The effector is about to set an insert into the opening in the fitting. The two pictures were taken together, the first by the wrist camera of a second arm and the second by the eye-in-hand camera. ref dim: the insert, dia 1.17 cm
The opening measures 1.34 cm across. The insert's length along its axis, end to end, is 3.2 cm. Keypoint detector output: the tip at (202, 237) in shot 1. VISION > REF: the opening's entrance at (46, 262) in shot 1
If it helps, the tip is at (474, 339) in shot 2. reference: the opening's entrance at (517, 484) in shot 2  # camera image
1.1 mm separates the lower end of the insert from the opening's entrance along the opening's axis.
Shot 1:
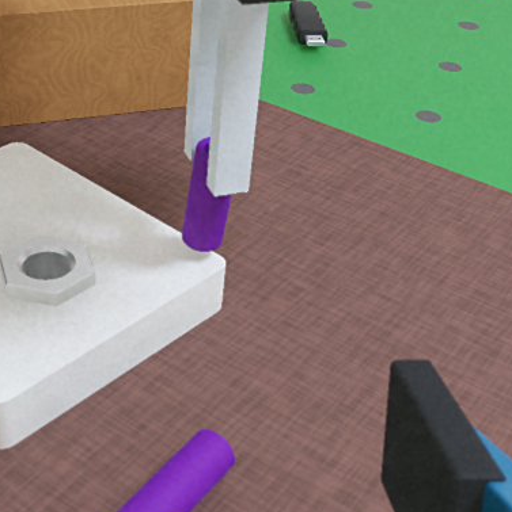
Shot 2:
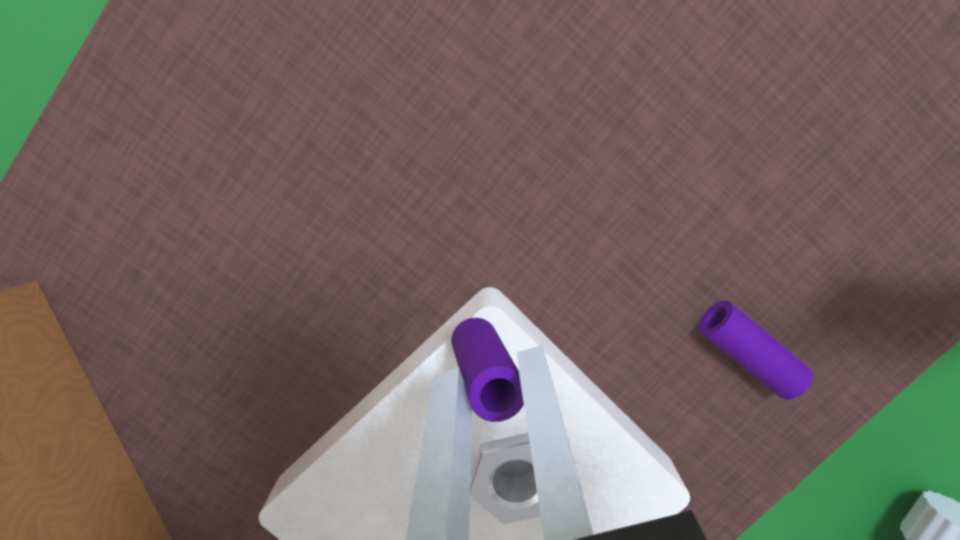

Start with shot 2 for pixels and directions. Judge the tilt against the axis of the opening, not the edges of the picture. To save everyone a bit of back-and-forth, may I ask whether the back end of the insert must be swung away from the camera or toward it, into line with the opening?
Away
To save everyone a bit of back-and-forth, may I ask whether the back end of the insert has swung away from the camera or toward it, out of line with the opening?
Toward
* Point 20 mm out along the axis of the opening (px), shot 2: (522, 538)
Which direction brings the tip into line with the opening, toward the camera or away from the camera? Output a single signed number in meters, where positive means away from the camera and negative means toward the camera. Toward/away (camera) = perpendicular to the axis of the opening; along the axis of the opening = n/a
+0.0435
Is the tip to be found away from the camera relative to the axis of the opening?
No
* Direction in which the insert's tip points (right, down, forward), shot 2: [-0.16, -0.21, 0.96]
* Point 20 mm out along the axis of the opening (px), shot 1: (44, 200)
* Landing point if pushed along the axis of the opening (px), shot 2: (474, 337)
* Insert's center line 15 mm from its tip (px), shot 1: (209, 198)
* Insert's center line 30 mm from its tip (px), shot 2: (496, 391)
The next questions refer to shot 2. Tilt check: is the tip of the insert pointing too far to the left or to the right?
left
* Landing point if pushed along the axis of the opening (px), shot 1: (201, 240)
